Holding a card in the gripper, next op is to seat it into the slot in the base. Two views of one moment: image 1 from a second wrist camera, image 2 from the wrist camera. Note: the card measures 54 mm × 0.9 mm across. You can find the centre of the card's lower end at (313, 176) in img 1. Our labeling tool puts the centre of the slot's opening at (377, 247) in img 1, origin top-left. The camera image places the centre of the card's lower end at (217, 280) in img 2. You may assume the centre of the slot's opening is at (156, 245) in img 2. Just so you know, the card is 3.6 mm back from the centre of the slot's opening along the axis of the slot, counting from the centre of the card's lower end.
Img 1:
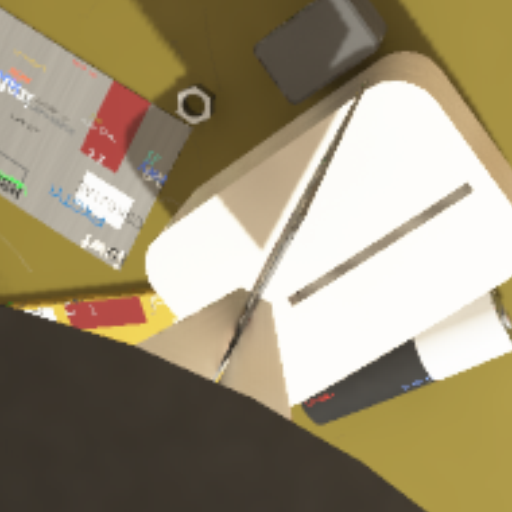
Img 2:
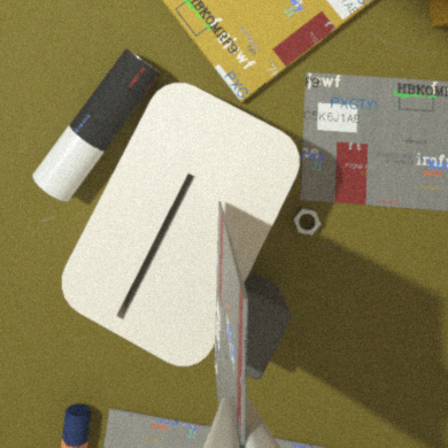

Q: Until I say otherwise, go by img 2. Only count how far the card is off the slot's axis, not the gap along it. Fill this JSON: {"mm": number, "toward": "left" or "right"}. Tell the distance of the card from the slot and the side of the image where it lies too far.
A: {"mm": 21.8, "toward": "right"}
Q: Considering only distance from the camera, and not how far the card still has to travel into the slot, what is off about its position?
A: It is too far from the camera
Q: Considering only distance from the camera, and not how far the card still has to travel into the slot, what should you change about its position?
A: Move it closer to the camera
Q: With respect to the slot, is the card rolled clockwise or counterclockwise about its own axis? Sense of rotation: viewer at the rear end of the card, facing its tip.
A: counterclockwise
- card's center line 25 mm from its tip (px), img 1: (295, 214)
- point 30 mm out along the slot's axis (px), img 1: (364, 301)
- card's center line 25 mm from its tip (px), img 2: (222, 311)
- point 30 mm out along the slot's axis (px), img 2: (150, 275)
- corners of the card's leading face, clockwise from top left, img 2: (218, 205), (220, 205), (217, 358), (214, 358)
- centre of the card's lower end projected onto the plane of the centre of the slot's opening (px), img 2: (217, 276)
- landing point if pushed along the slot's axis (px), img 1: (316, 171)
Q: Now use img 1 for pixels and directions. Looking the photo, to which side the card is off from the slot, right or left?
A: Left
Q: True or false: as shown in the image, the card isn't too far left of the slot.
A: False
